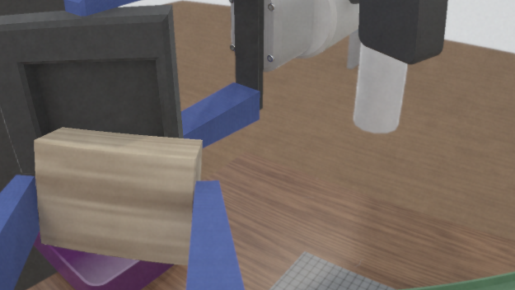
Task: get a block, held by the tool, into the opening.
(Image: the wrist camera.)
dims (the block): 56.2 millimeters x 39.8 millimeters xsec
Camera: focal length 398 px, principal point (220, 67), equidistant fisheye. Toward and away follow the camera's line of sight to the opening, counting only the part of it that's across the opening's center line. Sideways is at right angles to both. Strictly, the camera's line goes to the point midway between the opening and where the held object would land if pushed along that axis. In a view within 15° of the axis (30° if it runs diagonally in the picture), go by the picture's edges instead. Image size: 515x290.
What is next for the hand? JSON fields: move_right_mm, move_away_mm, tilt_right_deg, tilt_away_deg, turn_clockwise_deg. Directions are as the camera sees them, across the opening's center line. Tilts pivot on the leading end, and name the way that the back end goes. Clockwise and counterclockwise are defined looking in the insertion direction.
{"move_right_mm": -25.3, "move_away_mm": -7.4, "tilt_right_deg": 11, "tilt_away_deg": 19, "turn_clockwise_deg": -5}

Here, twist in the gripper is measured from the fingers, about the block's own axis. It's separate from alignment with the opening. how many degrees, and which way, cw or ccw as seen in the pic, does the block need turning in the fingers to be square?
4.9° ccw
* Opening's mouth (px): (92, 110)
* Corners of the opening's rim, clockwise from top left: (21, 66), (154, 61), (165, 151), (43, 149)
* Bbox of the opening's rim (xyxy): [21, 61, 165, 151]
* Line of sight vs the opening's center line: 35.2 degrees
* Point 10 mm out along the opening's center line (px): (86, 122)
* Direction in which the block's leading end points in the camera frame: [0.04, -0.04, 1.00]
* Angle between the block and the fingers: 20.8 degrees
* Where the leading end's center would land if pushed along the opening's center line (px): (140, 145)
